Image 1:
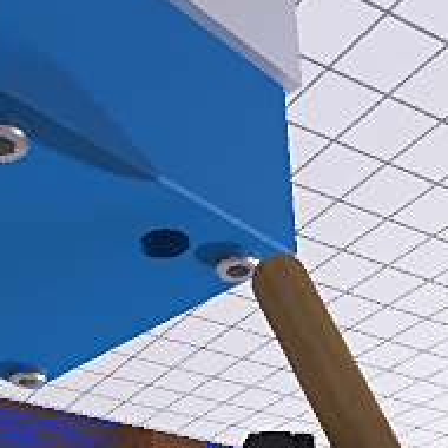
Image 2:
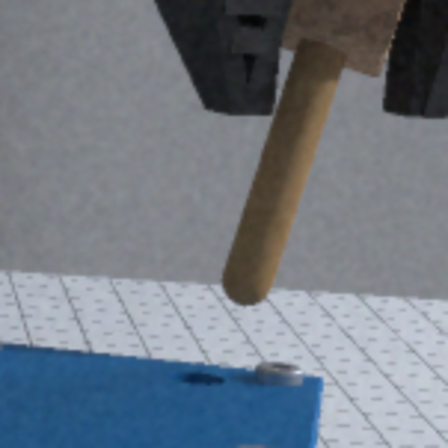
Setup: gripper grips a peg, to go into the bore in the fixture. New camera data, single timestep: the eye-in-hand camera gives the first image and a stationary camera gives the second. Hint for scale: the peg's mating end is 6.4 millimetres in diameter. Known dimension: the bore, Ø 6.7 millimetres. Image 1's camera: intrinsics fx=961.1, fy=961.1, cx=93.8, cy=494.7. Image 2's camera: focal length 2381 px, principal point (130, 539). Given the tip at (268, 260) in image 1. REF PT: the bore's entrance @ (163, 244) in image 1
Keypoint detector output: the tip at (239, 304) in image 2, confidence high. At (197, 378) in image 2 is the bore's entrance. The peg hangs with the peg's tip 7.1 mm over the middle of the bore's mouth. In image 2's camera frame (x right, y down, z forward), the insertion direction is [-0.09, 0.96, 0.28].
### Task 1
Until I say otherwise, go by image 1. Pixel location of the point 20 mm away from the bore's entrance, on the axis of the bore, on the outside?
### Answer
(168, 389)
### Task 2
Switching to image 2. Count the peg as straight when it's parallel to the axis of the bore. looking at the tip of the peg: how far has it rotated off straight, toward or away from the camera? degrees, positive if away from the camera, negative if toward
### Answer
-16.1°
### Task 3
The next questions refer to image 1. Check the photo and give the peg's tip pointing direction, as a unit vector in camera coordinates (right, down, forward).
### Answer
[-0.34, -0.87, 0.37]
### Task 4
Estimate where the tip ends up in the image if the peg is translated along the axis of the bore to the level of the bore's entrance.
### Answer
(264, 207)
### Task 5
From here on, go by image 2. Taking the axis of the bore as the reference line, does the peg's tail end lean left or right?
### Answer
Right
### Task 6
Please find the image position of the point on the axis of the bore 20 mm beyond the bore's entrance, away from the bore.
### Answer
(213, 215)
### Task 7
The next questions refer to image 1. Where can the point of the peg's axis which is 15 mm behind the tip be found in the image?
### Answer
(323, 365)
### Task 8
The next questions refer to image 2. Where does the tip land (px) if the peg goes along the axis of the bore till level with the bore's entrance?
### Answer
(233, 359)
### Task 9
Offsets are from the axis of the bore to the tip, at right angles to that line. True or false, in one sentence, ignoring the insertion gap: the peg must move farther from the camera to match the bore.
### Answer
False, it must not move farther from the camera.
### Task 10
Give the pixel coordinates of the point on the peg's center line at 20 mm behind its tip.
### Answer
(288, 153)
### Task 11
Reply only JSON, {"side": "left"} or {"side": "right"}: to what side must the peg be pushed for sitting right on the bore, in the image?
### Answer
{"side": "left"}
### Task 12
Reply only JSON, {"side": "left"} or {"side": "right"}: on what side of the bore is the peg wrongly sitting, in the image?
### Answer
{"side": "right"}
